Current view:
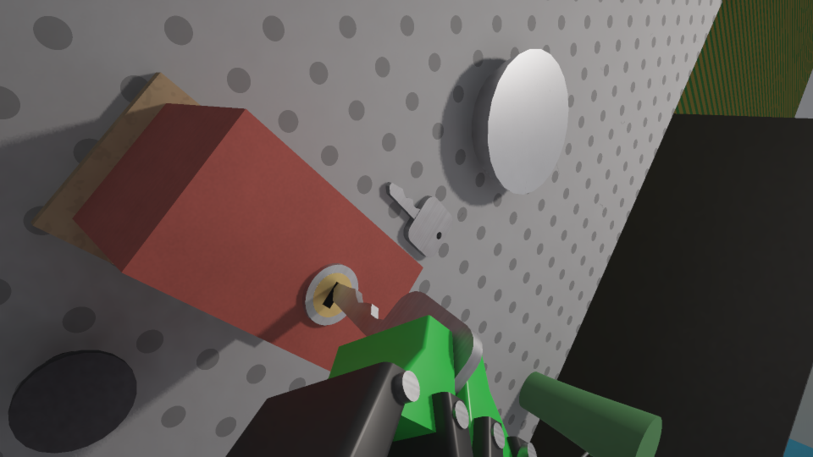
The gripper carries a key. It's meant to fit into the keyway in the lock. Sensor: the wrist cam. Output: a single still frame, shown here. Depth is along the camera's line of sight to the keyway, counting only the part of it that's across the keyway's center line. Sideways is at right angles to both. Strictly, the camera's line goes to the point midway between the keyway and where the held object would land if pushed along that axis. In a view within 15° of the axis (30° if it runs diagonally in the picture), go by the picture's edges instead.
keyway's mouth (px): [333, 295]
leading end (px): [339, 288]
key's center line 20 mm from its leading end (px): [373, 322]
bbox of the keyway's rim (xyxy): [322, 281, 343, 308]
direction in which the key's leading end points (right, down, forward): [-0.54, -0.32, 0.78]
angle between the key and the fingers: 42°
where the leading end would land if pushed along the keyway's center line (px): [338, 287]
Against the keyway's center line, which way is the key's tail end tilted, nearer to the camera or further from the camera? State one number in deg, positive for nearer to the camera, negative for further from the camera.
5
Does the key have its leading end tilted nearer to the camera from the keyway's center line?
no
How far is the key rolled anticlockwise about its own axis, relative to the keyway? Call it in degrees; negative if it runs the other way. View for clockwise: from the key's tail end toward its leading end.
0
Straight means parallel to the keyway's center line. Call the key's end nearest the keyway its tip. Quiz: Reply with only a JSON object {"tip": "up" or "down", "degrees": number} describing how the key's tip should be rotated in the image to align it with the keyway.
{"tip": "down", "degrees": 10}
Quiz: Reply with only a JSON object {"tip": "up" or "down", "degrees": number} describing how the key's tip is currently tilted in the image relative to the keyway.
{"tip": "up", "degrees": 10}
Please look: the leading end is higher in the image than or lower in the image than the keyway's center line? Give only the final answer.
higher
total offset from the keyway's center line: 2 mm
